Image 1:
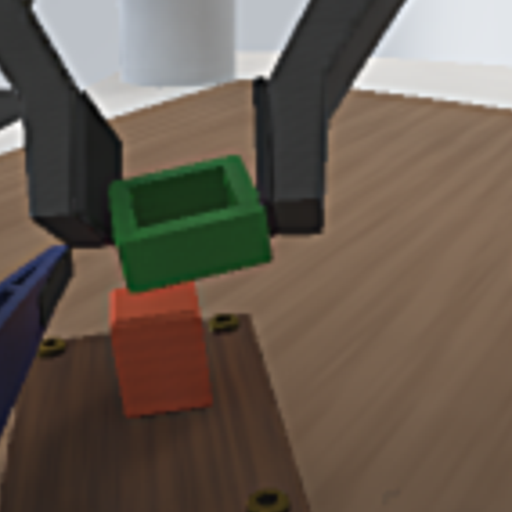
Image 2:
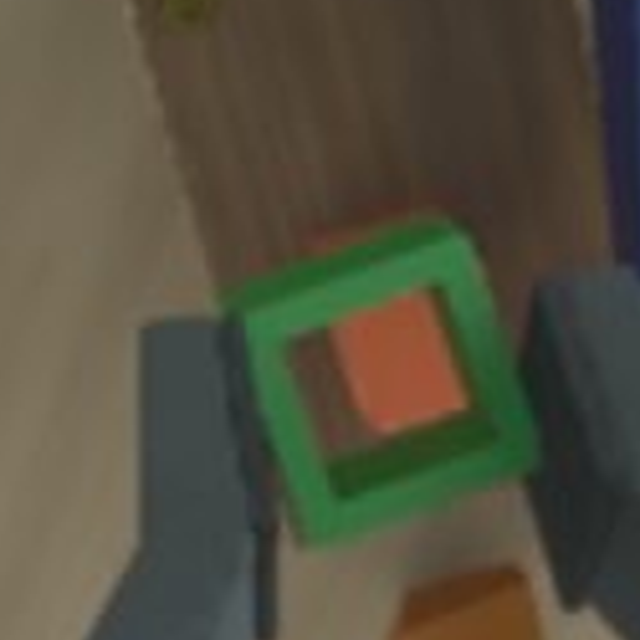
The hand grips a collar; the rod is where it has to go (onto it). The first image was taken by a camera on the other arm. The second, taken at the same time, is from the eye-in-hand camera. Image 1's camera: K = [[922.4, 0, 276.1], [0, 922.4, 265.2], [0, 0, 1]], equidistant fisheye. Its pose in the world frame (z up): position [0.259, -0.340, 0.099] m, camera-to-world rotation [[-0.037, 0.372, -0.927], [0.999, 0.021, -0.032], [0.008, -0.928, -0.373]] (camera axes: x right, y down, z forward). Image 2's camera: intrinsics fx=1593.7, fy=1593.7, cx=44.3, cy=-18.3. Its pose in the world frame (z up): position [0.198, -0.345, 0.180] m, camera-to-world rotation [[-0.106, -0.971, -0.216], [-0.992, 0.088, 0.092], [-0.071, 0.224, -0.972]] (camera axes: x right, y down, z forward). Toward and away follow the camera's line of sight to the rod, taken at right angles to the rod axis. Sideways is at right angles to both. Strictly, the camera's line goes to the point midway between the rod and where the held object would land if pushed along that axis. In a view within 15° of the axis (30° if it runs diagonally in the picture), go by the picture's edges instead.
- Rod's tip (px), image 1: (152, 298)
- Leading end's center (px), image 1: (192, 245)
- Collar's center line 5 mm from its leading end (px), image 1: (185, 215)
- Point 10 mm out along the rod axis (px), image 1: (143, 238)
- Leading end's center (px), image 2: (364, 363)
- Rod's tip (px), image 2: (429, 351)
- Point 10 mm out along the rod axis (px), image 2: (458, 400)
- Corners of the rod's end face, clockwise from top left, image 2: (350, 312), (475, 275), (506, 390), (383, 426)
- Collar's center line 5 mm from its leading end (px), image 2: (379, 380)
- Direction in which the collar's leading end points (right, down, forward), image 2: [-0.05, -0.05, 1.00]
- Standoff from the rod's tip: 10.1 mm
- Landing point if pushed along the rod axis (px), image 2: (340, 316)
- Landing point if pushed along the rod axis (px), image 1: (200, 308)
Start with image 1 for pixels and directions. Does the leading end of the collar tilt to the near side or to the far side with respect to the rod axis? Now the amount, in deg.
Far side, 7°
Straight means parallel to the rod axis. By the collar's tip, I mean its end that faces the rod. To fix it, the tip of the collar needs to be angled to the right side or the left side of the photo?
It needs to be angled to the left side.
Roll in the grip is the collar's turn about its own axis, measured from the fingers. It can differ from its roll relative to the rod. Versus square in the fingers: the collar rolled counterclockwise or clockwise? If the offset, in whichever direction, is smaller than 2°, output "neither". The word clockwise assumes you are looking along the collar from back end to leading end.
Counterclockwise
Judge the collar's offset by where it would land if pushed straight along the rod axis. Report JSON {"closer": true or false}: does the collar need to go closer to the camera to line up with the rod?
{"closer": false}
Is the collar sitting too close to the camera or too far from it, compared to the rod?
Too close
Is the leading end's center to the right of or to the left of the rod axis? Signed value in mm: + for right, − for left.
7.0
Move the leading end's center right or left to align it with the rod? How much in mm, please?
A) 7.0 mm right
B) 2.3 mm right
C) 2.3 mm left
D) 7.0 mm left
D
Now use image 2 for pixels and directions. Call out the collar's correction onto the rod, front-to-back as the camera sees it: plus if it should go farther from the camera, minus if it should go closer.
+7.3 mm
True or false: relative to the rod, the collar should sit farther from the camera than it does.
True
